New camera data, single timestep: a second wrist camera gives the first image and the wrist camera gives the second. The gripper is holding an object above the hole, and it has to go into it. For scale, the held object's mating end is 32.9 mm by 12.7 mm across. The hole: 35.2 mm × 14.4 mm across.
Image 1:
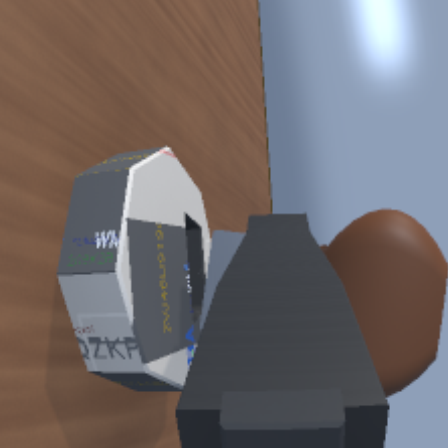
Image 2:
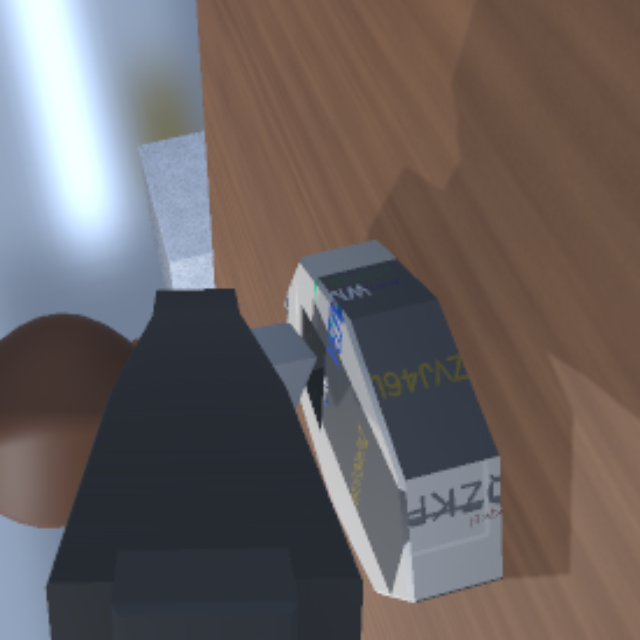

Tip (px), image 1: (213,280)
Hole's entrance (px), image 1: (197,267)
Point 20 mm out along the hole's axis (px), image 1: (254,262)
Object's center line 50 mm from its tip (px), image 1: (365,303)
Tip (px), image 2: (289,377)
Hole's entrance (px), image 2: (311,365)
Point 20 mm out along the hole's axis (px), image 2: (232,385)
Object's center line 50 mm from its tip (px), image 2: (78,421)
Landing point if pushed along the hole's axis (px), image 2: (318,369)
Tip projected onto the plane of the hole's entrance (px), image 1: (193,281)
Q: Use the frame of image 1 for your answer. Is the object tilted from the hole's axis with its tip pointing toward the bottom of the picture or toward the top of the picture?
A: Up
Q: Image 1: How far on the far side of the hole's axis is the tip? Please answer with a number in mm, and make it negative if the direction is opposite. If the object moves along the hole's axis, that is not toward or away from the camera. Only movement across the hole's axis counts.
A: -4.5
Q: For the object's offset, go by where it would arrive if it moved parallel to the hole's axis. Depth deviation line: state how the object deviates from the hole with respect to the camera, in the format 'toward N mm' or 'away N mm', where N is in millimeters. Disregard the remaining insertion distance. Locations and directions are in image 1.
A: toward 4.5 mm
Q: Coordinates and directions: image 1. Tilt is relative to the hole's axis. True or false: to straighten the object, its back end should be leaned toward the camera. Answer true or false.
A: false
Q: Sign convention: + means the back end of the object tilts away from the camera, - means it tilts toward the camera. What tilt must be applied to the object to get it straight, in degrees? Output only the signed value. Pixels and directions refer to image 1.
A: +6
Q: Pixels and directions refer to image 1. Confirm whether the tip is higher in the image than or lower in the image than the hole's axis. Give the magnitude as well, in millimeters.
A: Lower, 4.8 mm
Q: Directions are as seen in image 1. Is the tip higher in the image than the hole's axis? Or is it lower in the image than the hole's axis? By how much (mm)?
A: Lower, 4.8 mm
